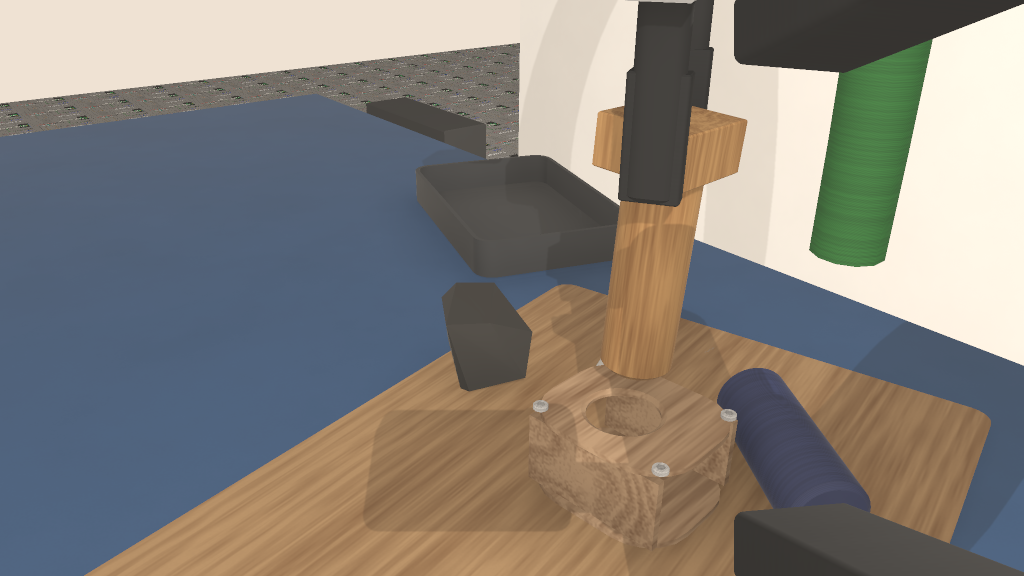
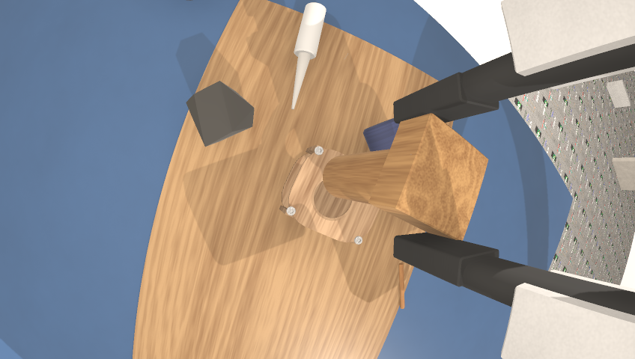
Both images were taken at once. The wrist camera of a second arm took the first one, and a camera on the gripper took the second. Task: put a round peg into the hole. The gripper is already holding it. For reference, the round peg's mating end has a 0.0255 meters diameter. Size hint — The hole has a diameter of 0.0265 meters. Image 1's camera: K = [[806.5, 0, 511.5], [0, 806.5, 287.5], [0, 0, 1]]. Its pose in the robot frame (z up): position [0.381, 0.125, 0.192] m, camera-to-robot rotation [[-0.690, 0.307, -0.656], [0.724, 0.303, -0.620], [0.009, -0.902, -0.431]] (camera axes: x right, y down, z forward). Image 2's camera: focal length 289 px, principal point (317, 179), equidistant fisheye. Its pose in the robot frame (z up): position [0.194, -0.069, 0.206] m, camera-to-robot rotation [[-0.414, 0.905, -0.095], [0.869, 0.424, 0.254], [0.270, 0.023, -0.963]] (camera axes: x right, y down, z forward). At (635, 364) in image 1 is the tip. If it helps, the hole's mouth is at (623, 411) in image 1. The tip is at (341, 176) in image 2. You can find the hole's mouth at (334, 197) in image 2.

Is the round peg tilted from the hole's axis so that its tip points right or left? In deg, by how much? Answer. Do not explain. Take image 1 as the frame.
Left, 3°
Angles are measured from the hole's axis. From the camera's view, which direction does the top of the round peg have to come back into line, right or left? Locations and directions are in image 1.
Left
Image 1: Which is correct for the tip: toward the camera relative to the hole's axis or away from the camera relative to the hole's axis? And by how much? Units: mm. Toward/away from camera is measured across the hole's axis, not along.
Away, 13 mm
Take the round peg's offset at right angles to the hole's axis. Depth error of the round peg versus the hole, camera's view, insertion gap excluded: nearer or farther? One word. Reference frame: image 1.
farther
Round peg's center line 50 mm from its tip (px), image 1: (654, 235)
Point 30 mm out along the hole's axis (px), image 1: (629, 336)
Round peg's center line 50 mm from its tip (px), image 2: (386, 178)
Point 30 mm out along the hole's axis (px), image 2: (351, 202)
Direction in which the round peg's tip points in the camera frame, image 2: [-0.32, -0.02, 0.95]
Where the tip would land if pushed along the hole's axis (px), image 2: (335, 176)
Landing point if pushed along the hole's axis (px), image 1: (632, 391)
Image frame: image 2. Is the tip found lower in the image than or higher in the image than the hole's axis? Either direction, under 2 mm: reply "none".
Higher
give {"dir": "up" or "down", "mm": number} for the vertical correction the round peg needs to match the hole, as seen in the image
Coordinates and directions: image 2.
{"dir": "down", "mm": 14}
